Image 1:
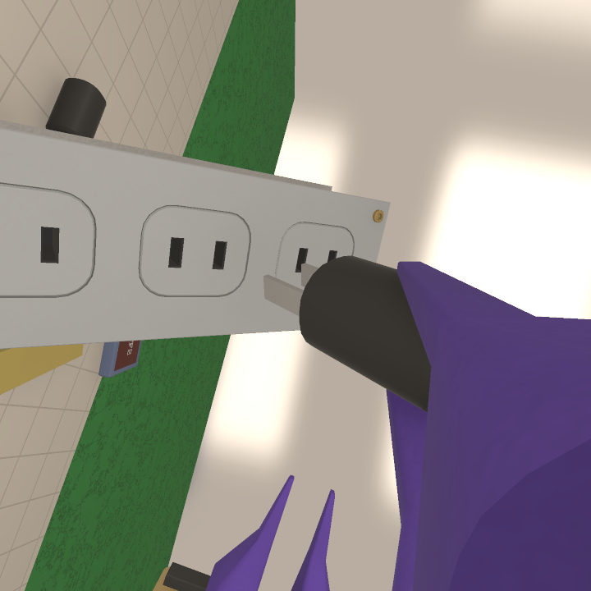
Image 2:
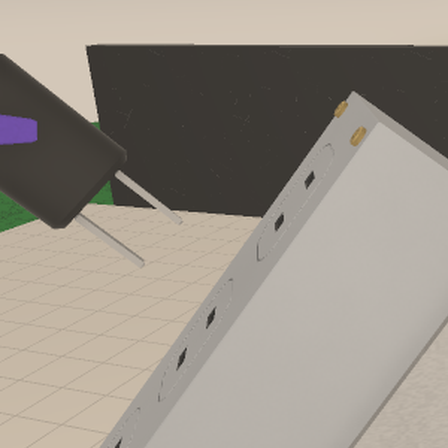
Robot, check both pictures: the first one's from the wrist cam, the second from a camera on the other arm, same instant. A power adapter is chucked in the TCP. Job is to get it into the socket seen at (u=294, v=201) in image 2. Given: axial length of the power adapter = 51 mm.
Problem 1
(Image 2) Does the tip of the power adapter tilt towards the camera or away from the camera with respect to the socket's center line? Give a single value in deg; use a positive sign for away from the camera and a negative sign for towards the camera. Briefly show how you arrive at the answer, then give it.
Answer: If it were straight, the power adapter would be seen about 86° from end-on
It's seen about 84° from end-on
Its tail end leans 86 - 84 = 2° towards the camera, so its tip points away from the camera
Final answer: 2
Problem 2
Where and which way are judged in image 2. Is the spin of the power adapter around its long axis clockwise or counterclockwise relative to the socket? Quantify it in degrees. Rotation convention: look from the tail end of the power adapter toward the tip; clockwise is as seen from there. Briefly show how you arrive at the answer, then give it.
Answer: Across its tip, its midline runs from [141, 267] to [182, 219]
Matched to the socket, that would run from [141, 265] to [182, 221]
So it's rolled about 14° counterclockwise
Final answer: counterclockwise, 14 deg
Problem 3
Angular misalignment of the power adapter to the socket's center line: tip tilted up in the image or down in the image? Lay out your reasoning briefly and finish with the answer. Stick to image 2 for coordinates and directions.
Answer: Tip at [162, 243]
30 mm back along its center line: [47, 156]
If it were straight, that would be at [35, 171]
The difference has a component of 18.6 px up in the image
At about 4.7 px/mm, that's 18.6 / 4.7 = 4.0 mm
Its tail end leans asin(4.0 / 30) = 8° that way, so its tip points down in the image
Final answer: down
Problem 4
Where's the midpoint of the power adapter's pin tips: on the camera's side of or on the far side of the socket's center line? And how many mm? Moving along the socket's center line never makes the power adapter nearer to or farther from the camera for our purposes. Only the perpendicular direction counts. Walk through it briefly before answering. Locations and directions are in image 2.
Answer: Image 2: tip at [162, 243], socket at [294, 201]
Image 1: tip at [284, 279], socket at [316, 261]
Let g be the gap along the axis, d the offset away from image 2's camera, and s the offset downward in image 2
s ≈ 24.4 mm
In image 2 it looks 19.7 mm out along the axis: 0.98 g + 0.18 d - 0.01 s = 19.7
In image 1 it looks 7.9 mm across the axis (down is positive): -0.86 d + 0.5 s = 7.9
Solving: g = 19.4 mm, d = 5.0 mm
Final answer: far side, 5.0 mm
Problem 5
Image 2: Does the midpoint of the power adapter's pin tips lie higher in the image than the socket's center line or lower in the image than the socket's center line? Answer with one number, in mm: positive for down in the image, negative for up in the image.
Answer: 24.4
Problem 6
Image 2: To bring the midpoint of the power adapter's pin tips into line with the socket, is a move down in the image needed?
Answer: no
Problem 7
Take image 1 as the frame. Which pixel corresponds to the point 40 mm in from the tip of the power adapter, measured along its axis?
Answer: [412, 335]
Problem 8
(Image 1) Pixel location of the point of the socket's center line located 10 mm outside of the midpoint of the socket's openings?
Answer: [334, 269]
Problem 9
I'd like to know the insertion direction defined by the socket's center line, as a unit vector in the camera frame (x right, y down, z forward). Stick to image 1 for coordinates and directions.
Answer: [-0.54, -0.32, 0.78]
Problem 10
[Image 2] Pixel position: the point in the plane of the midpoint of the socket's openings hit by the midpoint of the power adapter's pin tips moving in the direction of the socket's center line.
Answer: [235, 285]
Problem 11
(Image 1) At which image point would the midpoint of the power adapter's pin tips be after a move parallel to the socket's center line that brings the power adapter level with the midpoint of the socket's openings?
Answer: [251, 261]
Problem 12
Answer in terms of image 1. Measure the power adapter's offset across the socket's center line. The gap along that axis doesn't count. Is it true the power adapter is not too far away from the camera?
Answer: Yes
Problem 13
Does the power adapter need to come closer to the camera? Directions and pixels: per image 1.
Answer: No.
